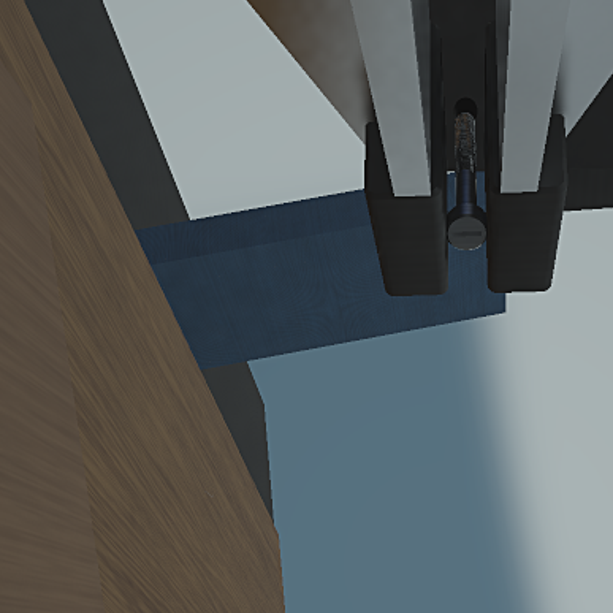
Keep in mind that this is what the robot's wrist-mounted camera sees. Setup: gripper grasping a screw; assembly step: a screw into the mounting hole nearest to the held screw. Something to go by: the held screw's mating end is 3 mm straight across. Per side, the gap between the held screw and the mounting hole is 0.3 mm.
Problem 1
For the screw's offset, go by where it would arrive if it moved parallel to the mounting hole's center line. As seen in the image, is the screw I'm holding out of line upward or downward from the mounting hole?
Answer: downward
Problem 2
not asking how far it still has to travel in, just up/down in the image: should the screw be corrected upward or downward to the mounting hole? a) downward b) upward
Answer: b
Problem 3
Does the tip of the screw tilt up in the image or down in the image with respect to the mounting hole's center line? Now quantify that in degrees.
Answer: 19.6° up
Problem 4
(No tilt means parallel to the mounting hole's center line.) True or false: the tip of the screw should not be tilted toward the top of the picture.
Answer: True
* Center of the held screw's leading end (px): [465, 122]
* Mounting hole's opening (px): [465, 111]
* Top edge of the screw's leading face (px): [465, 111]
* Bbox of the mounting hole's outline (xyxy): [453, 97, 477, 124]
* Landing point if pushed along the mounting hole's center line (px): [464, 118]
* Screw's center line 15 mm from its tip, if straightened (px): [465, 147]
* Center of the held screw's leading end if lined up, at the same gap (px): [465, 114]
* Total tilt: 19.6°
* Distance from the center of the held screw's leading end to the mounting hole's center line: 1.0 mm
